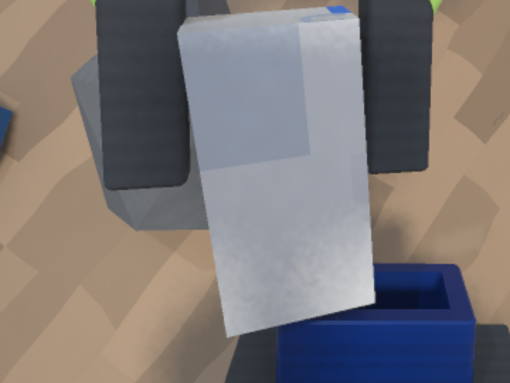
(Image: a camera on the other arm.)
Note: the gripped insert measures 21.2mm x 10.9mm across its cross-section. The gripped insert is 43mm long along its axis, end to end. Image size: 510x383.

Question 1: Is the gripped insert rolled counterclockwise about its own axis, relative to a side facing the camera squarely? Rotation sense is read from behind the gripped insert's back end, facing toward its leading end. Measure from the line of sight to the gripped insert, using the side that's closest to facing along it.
Yes
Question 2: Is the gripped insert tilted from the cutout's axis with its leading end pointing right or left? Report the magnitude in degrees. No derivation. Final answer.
Right, 4 deg
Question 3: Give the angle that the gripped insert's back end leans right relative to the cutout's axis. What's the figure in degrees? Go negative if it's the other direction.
-4
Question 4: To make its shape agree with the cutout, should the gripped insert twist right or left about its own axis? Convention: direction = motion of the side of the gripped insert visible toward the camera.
Left
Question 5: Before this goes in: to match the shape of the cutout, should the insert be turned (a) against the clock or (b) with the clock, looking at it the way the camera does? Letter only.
b
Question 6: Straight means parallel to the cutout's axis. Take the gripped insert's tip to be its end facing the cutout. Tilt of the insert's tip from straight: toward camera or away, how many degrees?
Away, 10°
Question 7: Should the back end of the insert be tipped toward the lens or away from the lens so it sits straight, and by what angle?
Away from the lens, 10°
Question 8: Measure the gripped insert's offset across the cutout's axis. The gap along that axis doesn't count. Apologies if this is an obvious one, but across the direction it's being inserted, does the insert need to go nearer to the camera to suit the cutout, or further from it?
further
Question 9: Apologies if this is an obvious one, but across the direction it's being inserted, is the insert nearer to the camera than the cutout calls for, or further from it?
nearer
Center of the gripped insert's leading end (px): [299, 295]
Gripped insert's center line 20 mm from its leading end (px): [286, 178]
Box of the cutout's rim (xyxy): [302, 271, 450, 309]
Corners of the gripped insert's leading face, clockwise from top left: [227, 288], [359, 260], [375, 302], [226, 337]
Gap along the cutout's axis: 2 mm
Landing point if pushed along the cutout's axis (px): [299, 308]
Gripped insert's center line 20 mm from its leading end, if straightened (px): [299, 168]
